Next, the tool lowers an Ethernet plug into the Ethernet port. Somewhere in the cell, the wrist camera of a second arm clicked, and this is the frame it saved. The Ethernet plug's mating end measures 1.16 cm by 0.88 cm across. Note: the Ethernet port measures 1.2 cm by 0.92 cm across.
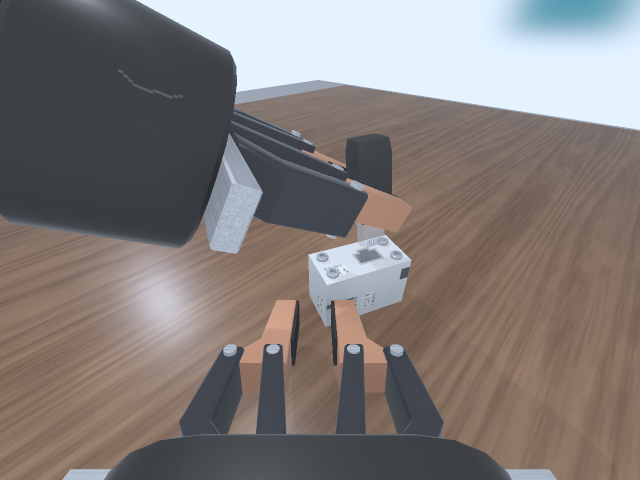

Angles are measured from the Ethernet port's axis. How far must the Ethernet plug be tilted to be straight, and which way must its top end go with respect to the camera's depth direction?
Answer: 5 degrees, top end toward the camera
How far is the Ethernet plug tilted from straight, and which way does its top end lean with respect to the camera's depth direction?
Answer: 5 degrees, top end away from the camera
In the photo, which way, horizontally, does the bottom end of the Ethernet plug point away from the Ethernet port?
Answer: Right
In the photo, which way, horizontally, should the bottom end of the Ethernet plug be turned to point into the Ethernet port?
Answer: Left
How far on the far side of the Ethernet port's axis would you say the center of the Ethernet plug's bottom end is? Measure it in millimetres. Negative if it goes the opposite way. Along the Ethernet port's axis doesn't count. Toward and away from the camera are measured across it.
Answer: 1
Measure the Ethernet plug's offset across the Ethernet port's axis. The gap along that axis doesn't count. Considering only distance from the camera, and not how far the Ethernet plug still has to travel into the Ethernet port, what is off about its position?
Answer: It is too far from the camera
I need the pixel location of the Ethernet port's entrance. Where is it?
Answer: (368, 256)
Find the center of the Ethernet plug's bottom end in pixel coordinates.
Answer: (371, 243)
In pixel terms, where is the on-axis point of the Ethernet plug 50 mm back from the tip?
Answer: (367, 141)
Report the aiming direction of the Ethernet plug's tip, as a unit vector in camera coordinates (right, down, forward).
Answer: [0.11, 0.87, 0.49]
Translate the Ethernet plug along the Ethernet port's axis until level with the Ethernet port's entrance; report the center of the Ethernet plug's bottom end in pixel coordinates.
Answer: (369, 254)
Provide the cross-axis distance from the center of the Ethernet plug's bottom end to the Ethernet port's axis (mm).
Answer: 2 mm
